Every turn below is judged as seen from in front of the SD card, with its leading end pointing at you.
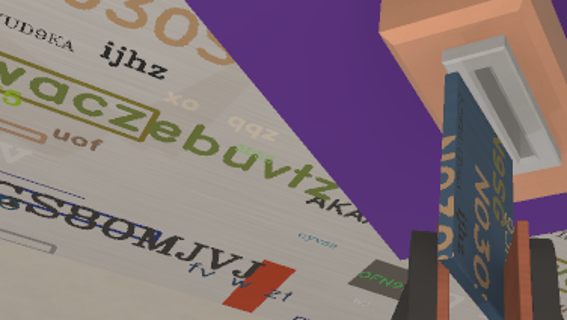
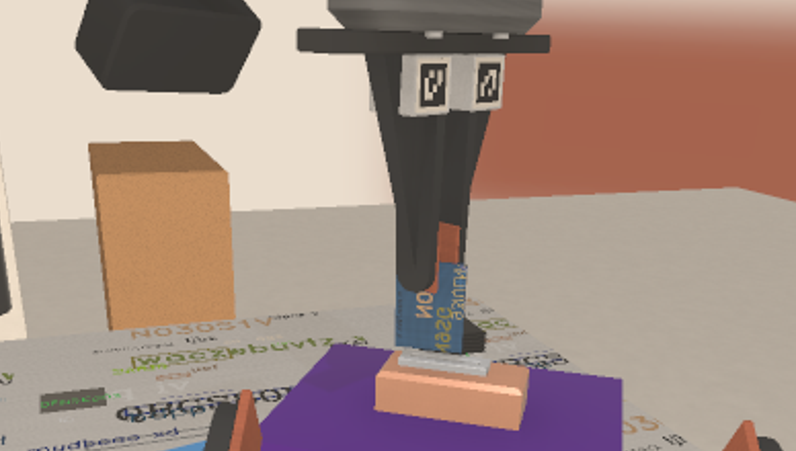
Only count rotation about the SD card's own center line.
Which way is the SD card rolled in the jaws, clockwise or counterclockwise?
clockwise
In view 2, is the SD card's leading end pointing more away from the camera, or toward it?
away
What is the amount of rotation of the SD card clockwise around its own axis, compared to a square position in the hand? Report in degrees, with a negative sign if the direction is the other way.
28
